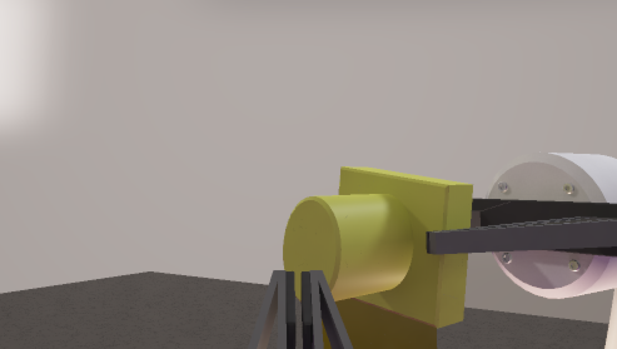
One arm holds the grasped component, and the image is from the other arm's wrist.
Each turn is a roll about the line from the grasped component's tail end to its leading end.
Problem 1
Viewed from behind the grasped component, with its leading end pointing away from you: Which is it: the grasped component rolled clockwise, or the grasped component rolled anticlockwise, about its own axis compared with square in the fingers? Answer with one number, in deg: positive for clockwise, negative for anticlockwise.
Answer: -8
